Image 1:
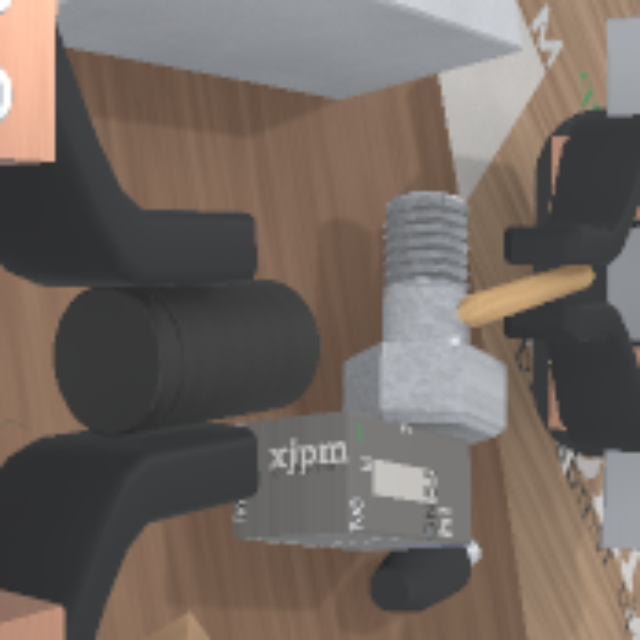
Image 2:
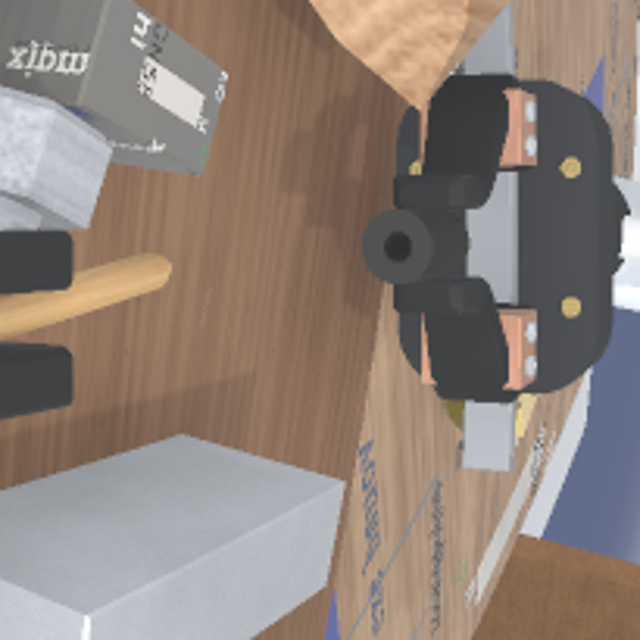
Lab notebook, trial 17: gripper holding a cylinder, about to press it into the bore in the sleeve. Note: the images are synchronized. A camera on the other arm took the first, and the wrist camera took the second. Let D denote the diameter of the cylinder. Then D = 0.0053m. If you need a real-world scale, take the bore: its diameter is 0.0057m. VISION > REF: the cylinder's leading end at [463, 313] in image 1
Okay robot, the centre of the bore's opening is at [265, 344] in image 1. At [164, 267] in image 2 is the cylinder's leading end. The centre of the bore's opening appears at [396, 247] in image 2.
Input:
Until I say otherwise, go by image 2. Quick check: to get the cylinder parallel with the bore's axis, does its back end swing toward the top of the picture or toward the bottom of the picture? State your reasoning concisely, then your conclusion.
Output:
Tip at [164, 267]
30 mm back along its center line: [34, 306]
If it were straight, that would be at [33, 280]
The difference has a component of 26.2 px toward the bottom of the picture
At about 8.27 px/mm, that's 26.2 / 8.27 = 3.2 mm
Its back end leans asin(3.2 / 30) = 6° that way, so its tip points toward the top of the picture
Answer: up
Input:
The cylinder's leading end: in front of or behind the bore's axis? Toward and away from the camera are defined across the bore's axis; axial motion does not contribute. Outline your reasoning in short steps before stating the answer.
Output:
Image 2: tip at [164, 267], bore at [396, 247]
Image 1: tip at [463, 313], bore at [265, 344]
Let g be the gap along the axis, d the offset away from image 2's camera, and s the offset downward in image 2
s ≈ -0.8 mm
In image 2 it looks 33.1 mm out along the axis: 0.34 g + 0.94 d = 33.1
In image 1 it looks 32.0 mm out along the axis: 0.59 g - 0.78 d + 0.18 s = 32.0
Solving: g = 68.4 mm, d = 10.5 mm
Answer: behind
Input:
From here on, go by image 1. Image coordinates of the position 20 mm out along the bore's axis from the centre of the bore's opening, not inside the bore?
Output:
[360, 335]
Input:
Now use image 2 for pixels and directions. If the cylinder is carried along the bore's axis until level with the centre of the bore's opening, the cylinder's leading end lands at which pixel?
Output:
[346, 248]
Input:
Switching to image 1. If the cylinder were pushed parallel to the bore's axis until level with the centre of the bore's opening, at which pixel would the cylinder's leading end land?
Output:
[192, 338]
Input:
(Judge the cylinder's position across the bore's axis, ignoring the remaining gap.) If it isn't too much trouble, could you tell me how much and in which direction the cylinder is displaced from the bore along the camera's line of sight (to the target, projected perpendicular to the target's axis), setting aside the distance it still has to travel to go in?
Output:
10.5 mm away from the camera
